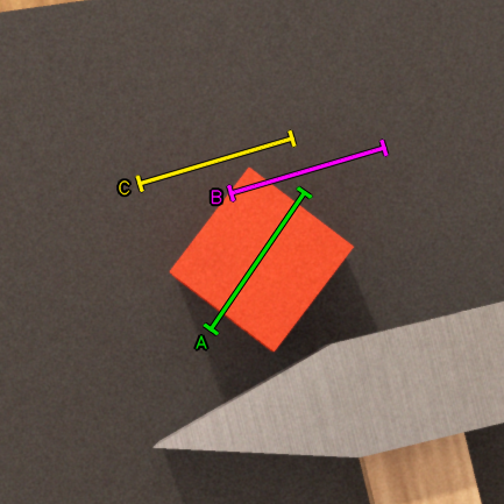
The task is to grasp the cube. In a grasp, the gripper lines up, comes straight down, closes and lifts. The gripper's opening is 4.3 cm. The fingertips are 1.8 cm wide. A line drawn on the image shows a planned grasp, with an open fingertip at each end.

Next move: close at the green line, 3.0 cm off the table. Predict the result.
It's held firmly, and lifts cleanly.
